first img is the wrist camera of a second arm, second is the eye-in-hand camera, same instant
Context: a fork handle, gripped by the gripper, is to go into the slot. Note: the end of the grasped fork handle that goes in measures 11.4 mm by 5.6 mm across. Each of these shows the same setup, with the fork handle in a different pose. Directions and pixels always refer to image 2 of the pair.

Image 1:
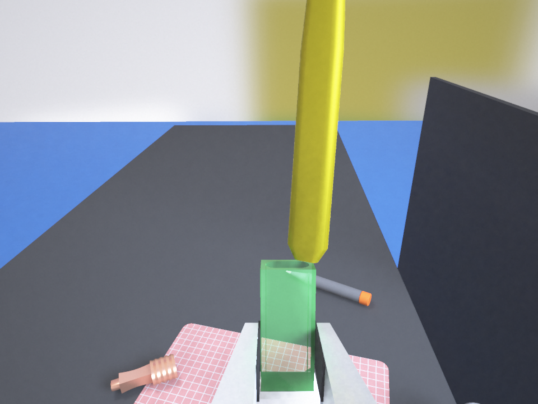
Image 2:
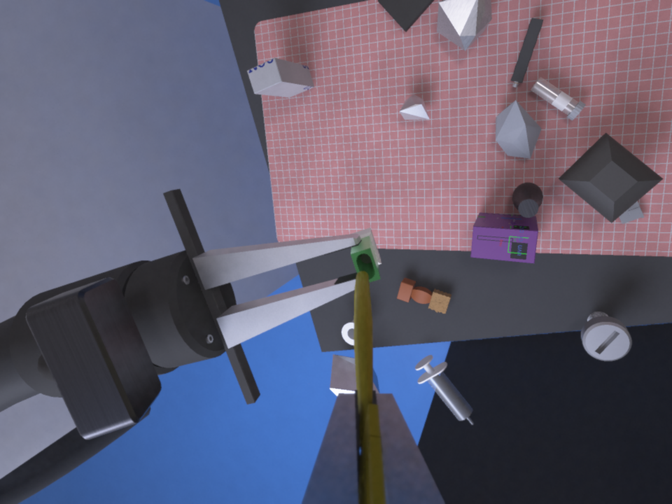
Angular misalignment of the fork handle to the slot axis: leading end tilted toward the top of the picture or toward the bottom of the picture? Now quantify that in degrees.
3° up
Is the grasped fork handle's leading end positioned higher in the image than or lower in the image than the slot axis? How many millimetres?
6 mm lower
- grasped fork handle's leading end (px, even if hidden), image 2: x=361, y=280
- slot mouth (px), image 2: x=365, y=266

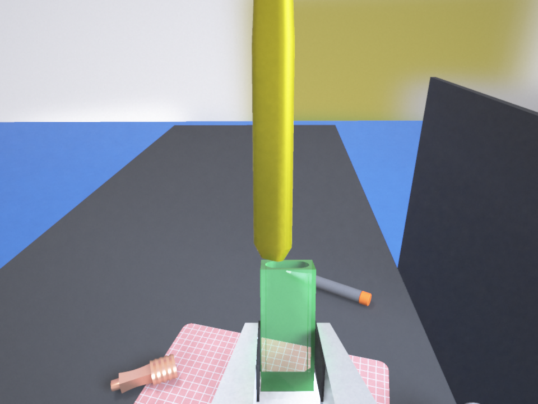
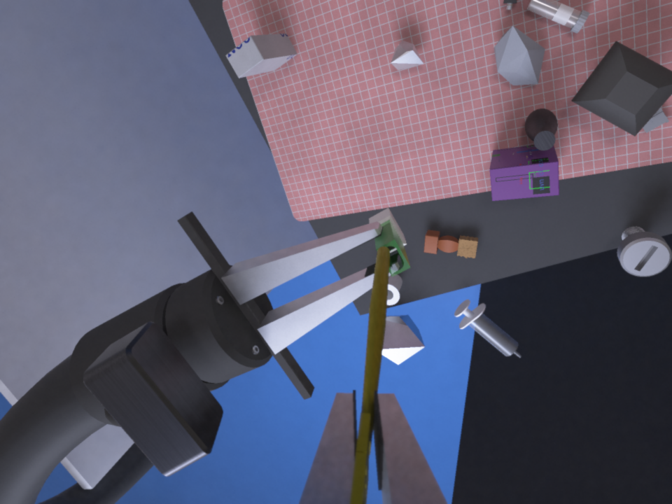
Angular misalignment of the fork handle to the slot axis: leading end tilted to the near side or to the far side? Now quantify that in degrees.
2° to the near side
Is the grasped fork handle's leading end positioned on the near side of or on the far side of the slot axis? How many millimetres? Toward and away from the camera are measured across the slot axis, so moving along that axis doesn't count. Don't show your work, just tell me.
3 mm to the near side
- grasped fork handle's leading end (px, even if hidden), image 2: x=383, y=255
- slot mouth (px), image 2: x=393, y=258

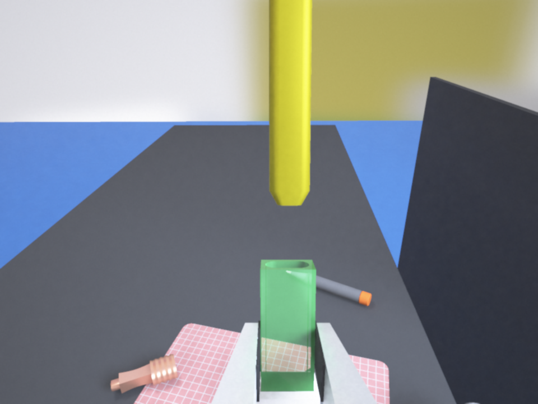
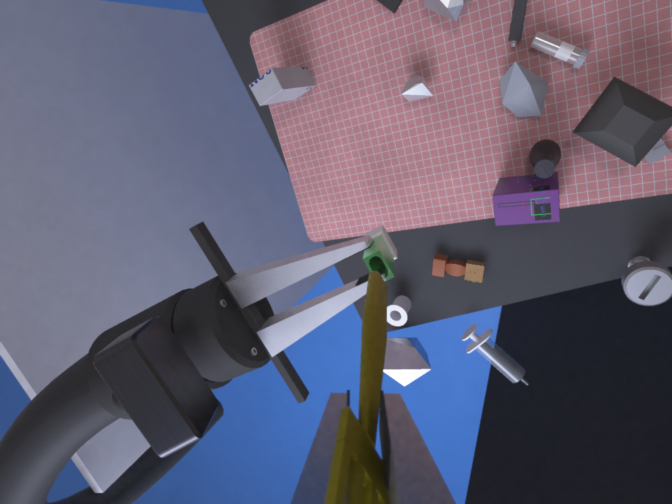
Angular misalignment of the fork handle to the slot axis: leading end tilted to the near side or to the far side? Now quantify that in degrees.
0°
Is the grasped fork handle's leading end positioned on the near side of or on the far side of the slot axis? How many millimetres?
0 mm
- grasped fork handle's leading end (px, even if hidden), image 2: x=378, y=279
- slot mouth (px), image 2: x=378, y=267
